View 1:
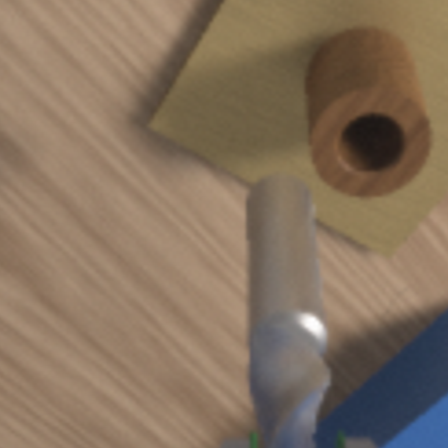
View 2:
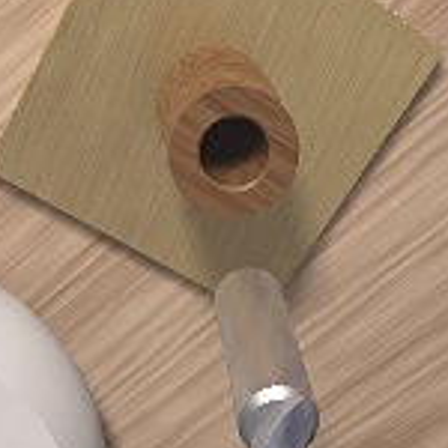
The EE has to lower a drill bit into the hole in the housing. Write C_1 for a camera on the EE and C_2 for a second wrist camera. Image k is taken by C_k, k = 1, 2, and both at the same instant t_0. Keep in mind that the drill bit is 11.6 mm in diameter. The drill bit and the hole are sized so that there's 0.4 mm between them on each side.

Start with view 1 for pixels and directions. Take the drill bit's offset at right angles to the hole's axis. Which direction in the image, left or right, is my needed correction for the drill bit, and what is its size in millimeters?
Right, 17.6 mm

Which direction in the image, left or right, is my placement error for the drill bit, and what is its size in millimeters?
Left, 17.6 mm

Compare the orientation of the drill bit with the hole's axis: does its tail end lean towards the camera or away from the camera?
towards

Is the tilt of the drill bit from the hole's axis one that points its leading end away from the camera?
yes

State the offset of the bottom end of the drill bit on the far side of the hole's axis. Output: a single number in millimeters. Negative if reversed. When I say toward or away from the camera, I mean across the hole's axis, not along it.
-2.8
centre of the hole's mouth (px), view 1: (370, 145)
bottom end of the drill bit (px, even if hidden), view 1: (279, 199)
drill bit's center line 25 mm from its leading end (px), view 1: (283, 278)
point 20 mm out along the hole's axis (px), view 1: (379, 202)
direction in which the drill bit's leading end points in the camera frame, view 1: [-0.01, -0.68, 0.73]
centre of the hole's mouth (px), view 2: (234, 154)
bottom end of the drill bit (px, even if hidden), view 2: (247, 296)
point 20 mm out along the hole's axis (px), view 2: (252, 194)
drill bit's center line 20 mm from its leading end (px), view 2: (261, 350)
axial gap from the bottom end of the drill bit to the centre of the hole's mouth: 20.0 mm
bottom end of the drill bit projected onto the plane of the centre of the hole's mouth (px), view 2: (231, 250)
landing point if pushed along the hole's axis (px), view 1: (277, 143)

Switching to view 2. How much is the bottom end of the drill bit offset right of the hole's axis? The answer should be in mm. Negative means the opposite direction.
-6.7

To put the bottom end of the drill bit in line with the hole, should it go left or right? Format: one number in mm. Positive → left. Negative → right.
-6.7
